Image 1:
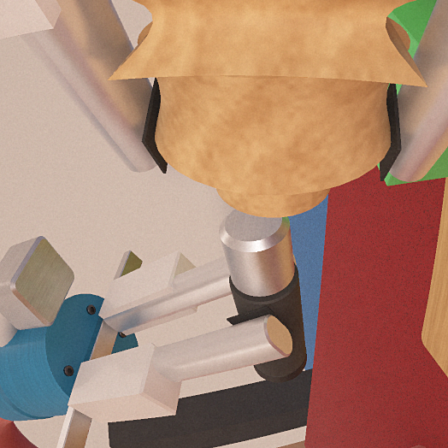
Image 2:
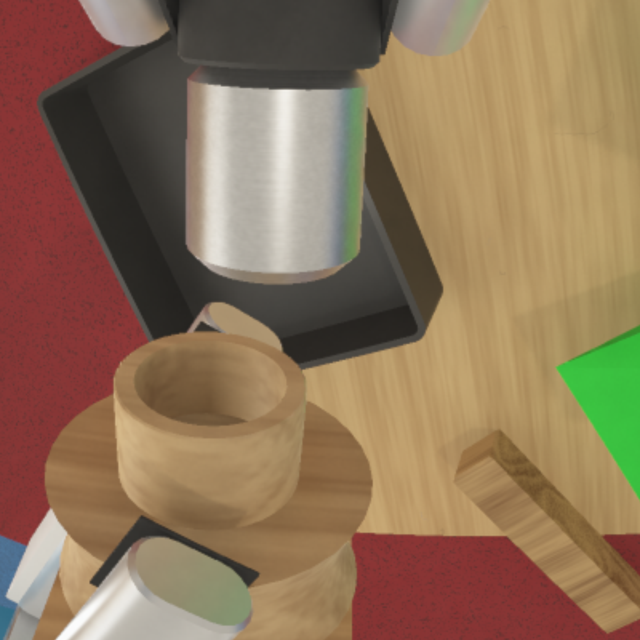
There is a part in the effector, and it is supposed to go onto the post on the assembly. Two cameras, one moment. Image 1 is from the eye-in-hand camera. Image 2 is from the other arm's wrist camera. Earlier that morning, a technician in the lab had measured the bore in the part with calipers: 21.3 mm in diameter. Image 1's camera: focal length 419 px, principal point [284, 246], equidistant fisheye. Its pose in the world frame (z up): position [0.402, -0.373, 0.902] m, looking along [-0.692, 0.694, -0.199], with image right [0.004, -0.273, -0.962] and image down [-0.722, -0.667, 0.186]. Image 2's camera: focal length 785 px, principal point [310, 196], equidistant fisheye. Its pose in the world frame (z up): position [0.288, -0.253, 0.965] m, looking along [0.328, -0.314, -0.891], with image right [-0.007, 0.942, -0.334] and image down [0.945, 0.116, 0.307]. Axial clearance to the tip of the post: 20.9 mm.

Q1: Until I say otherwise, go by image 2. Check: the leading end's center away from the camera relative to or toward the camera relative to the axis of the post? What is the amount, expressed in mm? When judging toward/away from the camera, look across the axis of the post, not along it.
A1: Away, 9.3 mm

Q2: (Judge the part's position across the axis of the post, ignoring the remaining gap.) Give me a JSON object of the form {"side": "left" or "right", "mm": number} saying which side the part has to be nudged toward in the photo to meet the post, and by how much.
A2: {"side": "right", "mm": 7.9}

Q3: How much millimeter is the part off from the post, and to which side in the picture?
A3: 7.9 mm to the left

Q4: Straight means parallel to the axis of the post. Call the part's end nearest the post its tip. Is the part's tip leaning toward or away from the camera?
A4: It's leaning toward the camera.

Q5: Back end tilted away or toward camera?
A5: away
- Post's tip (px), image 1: [253, 221]
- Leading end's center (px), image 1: [273, 177]
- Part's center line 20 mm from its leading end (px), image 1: [273, 101]
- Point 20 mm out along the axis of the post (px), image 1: [242, 162]
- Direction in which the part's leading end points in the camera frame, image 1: [-0.02, 0.67, 0.74]
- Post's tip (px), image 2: [272, 259]
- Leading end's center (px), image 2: [210, 379]
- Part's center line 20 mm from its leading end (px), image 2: [208, 486]
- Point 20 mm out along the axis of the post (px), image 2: [269, 407]
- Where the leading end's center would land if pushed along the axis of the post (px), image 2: [209, 235]
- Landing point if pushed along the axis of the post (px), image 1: [281, 242]

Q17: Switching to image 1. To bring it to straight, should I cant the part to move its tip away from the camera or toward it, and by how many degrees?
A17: Tip toward the camera, 4°

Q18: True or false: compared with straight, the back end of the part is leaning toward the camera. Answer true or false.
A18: true
